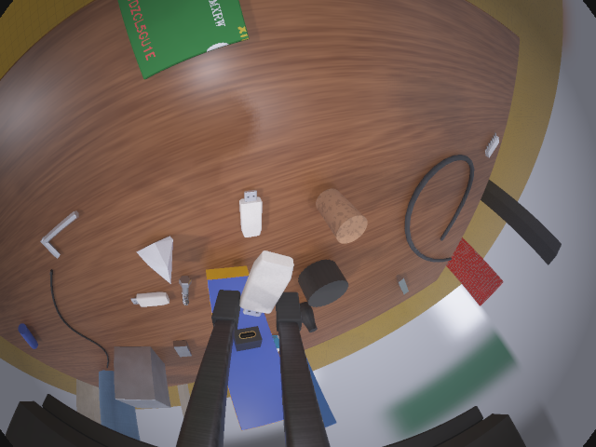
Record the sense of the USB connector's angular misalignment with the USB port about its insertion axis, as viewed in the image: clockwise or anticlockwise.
clockwise
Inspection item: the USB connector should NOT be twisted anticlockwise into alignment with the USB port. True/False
False
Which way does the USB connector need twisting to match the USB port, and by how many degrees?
Counterclockwise, 17.0°
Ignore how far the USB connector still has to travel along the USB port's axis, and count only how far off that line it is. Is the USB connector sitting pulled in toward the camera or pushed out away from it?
Pulled in toward the camera, 2.4 mm.
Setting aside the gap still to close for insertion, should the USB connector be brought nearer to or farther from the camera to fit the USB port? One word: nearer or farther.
farther
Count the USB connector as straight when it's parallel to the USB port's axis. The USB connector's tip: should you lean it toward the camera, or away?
away
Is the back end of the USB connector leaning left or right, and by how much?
Right, 10.5°
